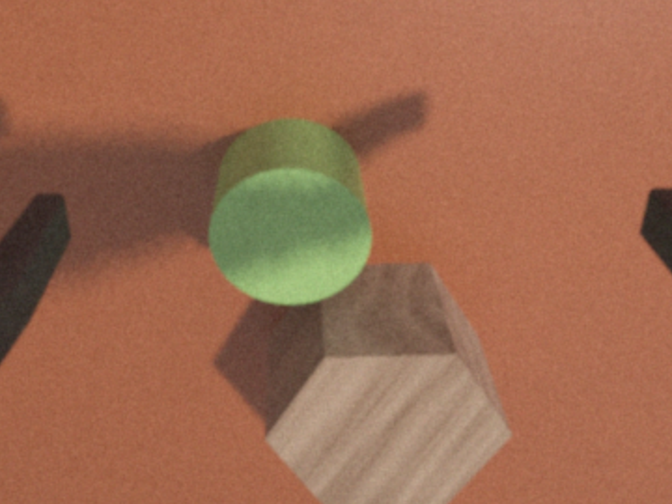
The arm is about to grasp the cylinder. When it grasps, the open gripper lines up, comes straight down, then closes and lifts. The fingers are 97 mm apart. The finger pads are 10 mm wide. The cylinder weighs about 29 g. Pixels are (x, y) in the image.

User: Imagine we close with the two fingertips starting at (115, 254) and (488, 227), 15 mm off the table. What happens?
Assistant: It's held firmly, and lifts cleanly.
